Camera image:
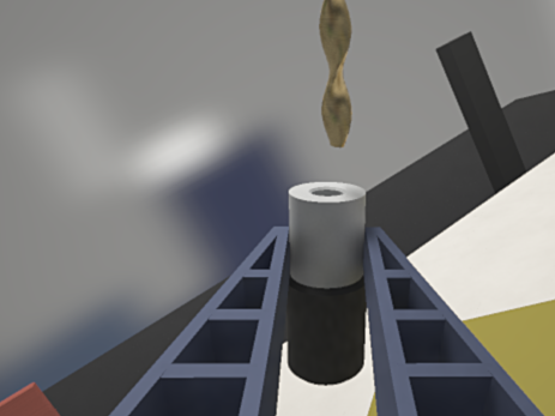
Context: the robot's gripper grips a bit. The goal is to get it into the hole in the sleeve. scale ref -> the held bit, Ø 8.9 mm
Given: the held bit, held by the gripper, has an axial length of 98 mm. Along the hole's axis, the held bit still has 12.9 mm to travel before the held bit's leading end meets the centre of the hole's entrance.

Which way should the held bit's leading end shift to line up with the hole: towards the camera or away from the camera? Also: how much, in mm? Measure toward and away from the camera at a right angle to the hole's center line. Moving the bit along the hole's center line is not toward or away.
Towards, 4 mm
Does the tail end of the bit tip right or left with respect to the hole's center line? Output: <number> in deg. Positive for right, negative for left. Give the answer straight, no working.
-2
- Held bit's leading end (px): (337, 145)
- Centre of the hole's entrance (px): (327, 191)
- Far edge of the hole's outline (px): (327, 187)
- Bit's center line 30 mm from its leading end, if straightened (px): (338, 35)
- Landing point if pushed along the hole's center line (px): (336, 187)
